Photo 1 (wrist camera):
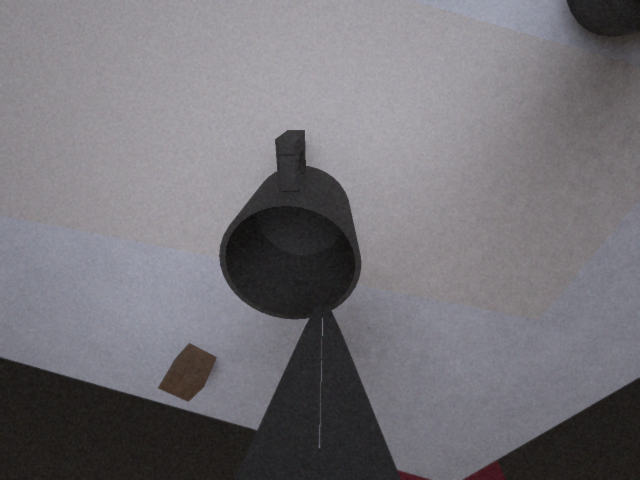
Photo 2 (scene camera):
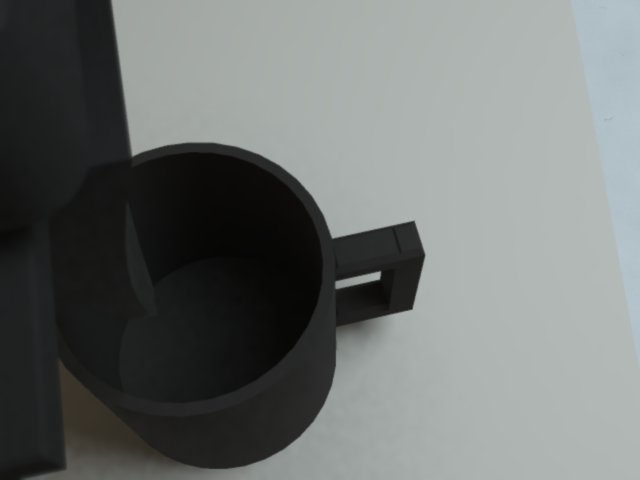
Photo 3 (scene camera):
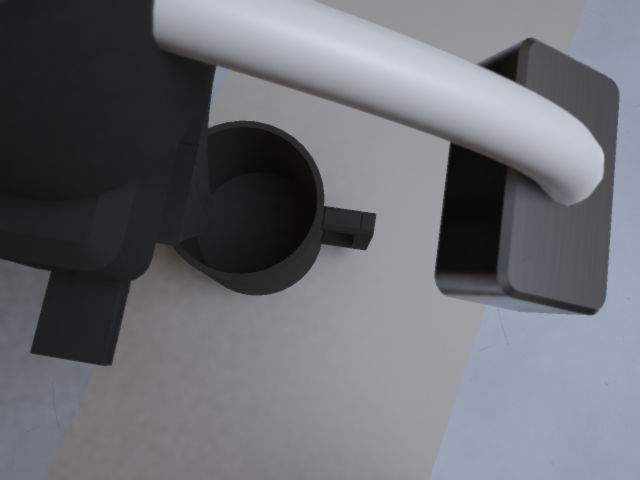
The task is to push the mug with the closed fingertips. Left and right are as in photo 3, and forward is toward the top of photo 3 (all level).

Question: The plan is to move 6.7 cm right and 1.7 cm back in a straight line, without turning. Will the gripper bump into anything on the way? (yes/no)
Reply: no
